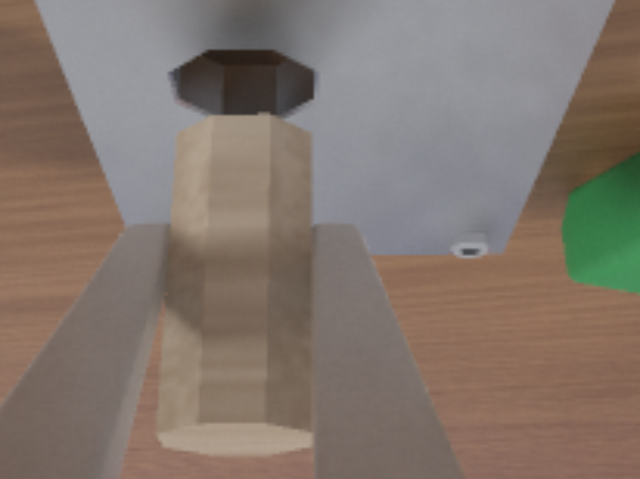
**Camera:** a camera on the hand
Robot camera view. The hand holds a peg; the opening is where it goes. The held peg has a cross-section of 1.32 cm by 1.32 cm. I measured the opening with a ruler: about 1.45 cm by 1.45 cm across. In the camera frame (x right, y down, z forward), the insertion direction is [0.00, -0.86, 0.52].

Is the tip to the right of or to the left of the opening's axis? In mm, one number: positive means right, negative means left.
0
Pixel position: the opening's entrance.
x=245, y=88
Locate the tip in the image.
x=245, y=145
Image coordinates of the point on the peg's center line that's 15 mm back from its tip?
x=241, y=290
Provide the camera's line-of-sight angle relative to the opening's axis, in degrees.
60
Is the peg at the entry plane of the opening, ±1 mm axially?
No
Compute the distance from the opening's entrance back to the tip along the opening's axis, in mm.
7
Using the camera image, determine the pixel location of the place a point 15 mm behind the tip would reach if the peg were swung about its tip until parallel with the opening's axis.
x=240, y=290
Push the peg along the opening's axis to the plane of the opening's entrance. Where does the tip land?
x=247, y=86
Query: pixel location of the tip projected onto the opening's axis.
x=242, y=146
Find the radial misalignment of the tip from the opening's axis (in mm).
0
